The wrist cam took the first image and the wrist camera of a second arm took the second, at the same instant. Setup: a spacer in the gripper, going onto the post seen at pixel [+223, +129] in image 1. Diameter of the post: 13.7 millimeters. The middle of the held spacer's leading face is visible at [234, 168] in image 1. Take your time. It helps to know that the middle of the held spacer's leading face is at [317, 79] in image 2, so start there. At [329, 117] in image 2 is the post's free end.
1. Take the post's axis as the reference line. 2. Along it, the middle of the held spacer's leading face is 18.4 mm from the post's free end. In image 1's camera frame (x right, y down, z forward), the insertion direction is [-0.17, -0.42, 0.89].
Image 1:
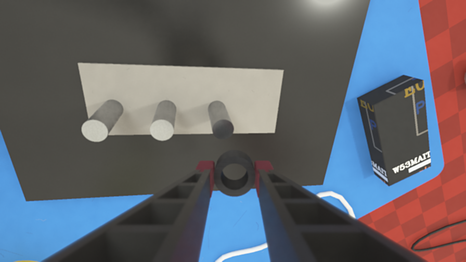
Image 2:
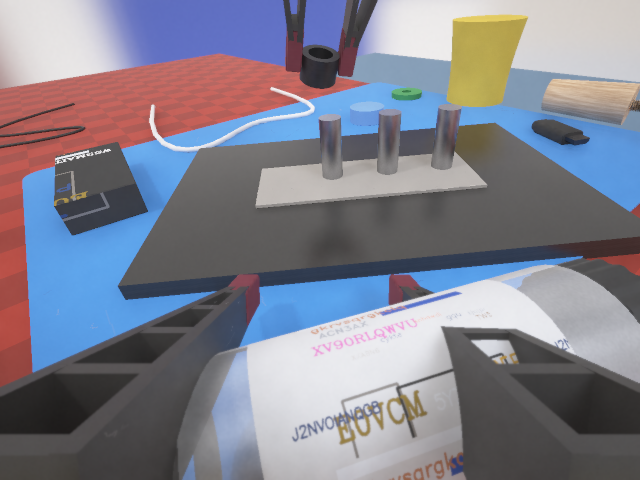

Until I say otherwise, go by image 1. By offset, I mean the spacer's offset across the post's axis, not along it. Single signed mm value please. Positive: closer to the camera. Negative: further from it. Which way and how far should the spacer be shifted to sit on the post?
17.6
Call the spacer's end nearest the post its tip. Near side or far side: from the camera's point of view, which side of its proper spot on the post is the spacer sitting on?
Far side
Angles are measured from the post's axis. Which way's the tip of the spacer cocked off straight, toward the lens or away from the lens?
Away
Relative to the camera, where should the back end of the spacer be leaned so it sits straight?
Away from the camera
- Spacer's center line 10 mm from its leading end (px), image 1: [234, 173]
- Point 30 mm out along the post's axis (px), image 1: [230, 153]
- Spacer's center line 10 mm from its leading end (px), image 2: [319, 63]
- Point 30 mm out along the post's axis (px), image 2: [326, 62]
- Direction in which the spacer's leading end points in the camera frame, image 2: [-0.14, 0.63, 0.77]
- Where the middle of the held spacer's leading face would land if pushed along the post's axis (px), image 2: [319, 110]
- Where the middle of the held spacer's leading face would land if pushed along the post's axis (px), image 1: [229, 152]
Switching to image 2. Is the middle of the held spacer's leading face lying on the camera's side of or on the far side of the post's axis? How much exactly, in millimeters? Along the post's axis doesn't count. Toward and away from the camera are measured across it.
16.5 mm to the far side
